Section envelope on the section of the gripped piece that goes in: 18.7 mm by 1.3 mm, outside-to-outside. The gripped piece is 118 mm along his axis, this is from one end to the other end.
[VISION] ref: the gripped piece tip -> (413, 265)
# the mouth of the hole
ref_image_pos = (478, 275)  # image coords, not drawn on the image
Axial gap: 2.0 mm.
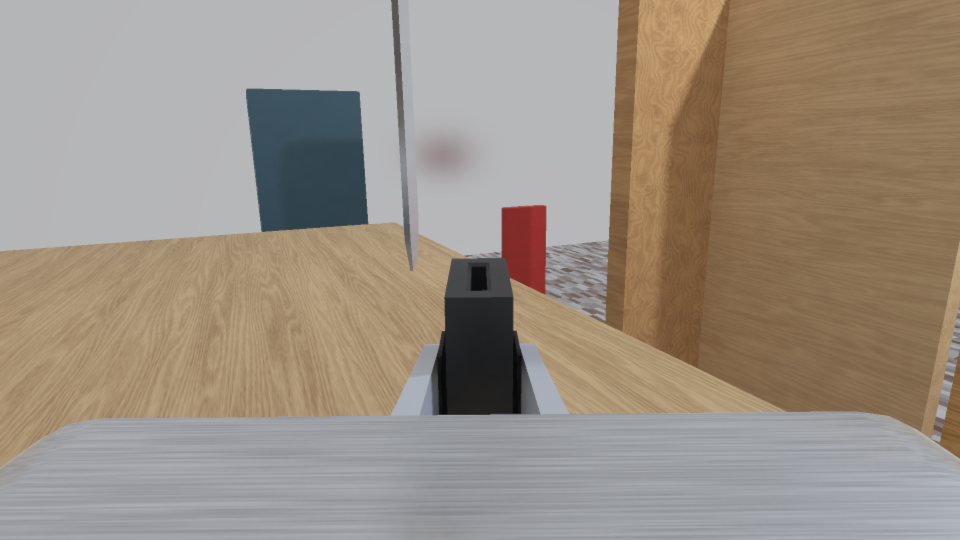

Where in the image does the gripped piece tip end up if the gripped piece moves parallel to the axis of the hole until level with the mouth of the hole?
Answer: (414, 273)
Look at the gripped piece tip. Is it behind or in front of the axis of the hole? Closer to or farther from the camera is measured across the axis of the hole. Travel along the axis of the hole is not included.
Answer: behind
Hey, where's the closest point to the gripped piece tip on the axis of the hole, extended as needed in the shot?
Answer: (478, 266)
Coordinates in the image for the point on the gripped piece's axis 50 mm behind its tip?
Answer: (401, 27)
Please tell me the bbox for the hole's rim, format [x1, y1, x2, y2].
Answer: [470, 263, 487, 289]
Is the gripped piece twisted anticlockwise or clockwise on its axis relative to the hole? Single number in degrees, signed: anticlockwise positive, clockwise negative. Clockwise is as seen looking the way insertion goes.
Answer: +1
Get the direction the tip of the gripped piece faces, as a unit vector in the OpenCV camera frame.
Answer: [0.01, 0.96, 0.28]
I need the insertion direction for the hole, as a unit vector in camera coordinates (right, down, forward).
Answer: [0.01, 0.96, 0.27]
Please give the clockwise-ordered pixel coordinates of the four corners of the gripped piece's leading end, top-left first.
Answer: (414, 259), (417, 259), (413, 270), (410, 270)
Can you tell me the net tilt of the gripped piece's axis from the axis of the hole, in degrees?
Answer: 1°
